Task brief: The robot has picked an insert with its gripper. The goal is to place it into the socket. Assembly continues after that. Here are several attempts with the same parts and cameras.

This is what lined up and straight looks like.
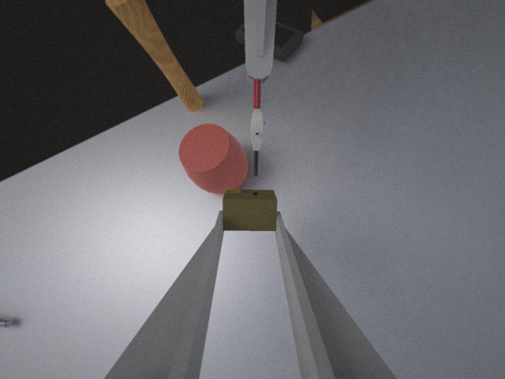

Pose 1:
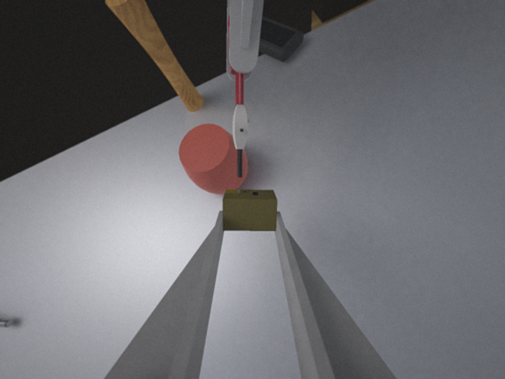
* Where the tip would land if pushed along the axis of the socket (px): (239, 198)

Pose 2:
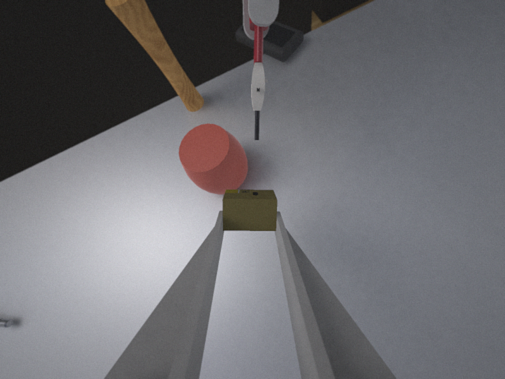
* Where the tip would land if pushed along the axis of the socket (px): (255, 196)

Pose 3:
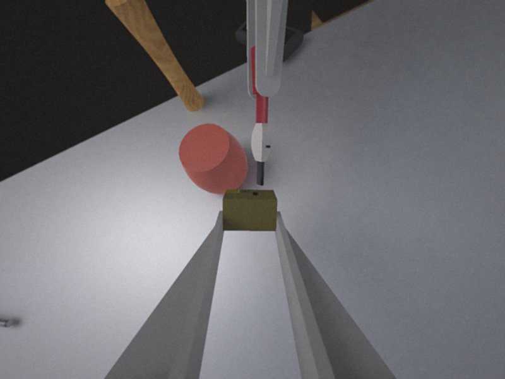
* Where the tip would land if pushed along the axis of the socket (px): (259, 190)
